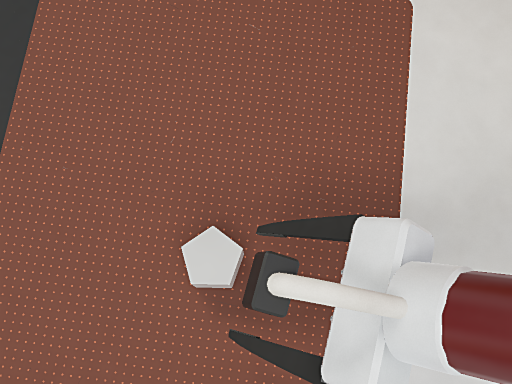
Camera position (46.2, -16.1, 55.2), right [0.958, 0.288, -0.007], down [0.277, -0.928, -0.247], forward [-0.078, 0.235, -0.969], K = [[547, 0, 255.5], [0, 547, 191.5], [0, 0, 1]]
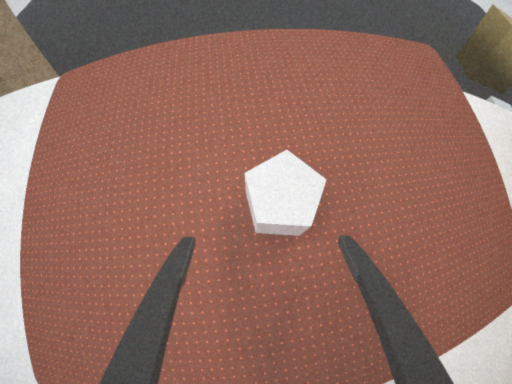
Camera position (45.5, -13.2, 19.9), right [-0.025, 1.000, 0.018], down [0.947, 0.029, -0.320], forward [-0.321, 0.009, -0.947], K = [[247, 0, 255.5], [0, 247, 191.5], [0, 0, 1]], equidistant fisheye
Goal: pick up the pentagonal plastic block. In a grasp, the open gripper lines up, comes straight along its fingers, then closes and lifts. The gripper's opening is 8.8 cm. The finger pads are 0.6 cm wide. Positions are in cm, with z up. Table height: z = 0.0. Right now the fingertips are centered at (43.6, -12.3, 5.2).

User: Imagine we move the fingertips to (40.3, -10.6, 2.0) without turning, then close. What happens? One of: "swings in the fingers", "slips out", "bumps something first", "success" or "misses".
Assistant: success

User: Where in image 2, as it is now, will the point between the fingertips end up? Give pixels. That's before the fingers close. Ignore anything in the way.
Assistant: (287, 202)

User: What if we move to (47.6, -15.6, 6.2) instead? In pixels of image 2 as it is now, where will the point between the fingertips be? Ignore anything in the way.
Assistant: (206, 306)

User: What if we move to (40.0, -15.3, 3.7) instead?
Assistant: (224, 189)

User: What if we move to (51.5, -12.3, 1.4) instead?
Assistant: (262, 349)

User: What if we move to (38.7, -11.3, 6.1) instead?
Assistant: (285, 160)

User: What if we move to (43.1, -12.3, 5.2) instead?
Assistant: (268, 231)

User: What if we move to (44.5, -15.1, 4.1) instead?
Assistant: (223, 254)
